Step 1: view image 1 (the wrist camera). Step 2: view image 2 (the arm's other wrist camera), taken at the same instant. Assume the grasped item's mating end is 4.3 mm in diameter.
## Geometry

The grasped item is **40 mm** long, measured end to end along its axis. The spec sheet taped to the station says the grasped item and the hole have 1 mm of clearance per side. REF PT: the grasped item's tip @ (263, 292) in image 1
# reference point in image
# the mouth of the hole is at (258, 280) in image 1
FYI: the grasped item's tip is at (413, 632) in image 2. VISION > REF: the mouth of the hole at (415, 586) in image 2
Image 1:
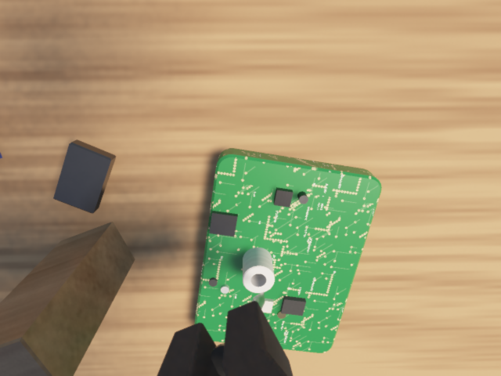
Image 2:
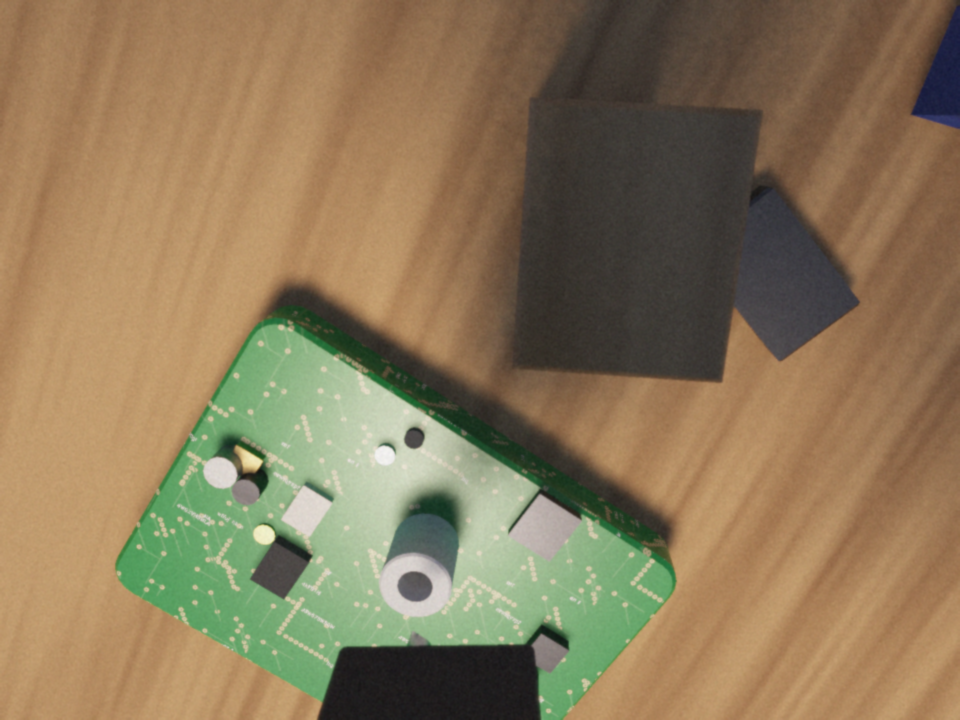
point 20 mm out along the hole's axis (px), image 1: (260, 315)
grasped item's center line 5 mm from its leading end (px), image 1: (259, 299)
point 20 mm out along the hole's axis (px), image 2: (395, 661)
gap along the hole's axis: 10.2 mm
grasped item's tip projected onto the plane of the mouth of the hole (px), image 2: (421, 596)
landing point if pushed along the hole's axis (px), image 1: (261, 276)
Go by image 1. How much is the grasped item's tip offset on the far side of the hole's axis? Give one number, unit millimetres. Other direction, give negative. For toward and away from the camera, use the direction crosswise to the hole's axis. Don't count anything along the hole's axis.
-1.8
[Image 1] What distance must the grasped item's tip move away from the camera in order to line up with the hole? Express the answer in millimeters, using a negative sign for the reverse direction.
1.8
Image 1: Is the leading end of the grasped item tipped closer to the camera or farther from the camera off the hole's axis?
farther
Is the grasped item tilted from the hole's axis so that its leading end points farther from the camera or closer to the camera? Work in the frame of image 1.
farther
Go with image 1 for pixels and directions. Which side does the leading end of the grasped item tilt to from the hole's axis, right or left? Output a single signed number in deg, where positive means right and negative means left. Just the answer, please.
16
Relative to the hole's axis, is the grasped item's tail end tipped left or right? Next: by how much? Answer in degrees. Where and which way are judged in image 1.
left, 16 degrees
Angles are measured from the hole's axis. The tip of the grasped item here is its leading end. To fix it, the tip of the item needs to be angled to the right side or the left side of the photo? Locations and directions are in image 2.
It needs to be angled to the right side.
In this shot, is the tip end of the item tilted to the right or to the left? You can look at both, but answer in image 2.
It's tilted to the left.
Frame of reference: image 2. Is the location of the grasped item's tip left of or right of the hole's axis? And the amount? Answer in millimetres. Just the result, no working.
right, 1.6 mm
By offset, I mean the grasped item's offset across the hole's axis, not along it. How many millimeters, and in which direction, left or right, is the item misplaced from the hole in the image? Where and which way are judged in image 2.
1.6 mm, right
